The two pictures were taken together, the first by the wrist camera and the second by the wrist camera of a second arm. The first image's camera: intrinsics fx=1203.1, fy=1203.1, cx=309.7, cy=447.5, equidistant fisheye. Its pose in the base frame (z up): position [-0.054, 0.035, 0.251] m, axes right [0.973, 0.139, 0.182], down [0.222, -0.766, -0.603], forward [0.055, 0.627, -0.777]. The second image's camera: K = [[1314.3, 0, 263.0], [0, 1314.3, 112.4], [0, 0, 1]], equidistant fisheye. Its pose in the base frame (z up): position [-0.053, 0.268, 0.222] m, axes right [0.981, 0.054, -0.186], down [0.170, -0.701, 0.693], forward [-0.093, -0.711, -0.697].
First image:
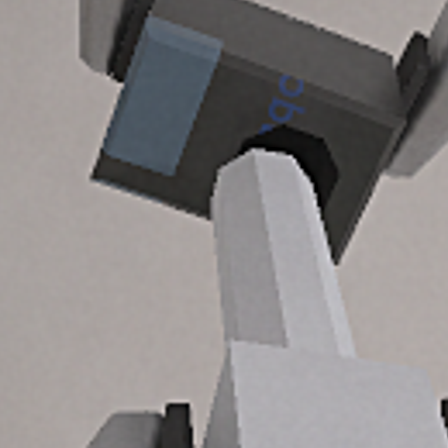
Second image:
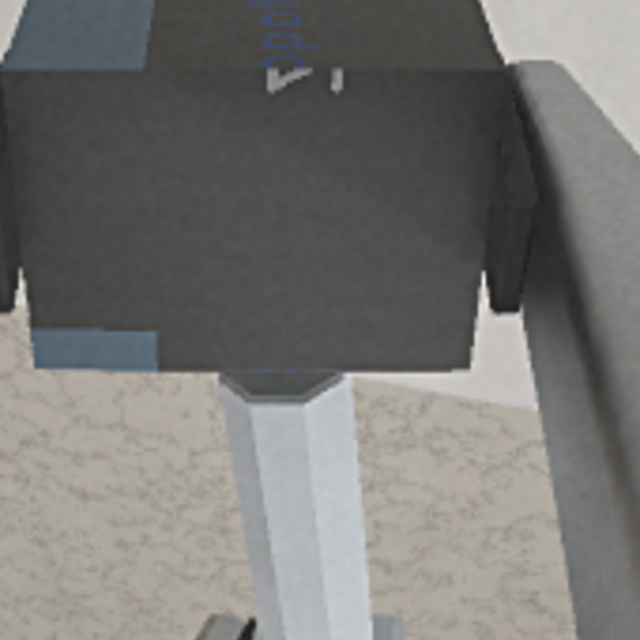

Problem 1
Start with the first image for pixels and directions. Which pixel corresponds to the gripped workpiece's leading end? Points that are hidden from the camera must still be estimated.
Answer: (261, 192)

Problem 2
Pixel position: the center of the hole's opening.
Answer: (284, 175)

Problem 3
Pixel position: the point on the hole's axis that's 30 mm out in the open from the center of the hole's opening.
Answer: (281, 277)

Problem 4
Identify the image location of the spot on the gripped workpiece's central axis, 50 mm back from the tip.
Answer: (301, 419)

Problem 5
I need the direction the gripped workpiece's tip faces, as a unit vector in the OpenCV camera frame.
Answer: [-0.11, -0.62, 0.77]

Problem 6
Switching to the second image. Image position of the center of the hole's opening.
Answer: (318, 289)

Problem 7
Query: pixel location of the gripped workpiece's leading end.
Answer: (283, 358)

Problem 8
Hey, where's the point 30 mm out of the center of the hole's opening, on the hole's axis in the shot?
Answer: (309, 505)

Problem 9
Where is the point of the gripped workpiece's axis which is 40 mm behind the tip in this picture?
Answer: (315, 610)

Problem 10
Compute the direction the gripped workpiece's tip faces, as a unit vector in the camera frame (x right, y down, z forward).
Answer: [-0.11, -0.87, -0.48]

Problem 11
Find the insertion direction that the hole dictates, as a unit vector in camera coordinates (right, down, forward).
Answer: [0.01, -0.87, -0.49]

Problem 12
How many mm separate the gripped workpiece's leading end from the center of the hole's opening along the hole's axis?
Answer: 8.5 mm

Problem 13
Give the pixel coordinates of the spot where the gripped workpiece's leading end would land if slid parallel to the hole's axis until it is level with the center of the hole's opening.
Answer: (284, 290)

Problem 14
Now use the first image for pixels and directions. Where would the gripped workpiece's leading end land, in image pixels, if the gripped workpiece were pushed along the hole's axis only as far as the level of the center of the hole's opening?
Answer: (262, 167)

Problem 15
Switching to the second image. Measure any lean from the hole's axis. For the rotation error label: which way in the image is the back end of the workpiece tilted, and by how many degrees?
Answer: Right, 6°

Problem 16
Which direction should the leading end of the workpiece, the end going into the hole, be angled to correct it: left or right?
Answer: right

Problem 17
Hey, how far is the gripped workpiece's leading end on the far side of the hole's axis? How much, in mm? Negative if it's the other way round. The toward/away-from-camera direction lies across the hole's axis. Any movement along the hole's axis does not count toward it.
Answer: -0.3

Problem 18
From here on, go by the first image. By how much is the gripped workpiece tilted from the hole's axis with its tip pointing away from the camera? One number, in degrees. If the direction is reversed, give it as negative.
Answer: -2

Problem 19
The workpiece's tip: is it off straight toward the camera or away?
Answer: Toward, by 2°.
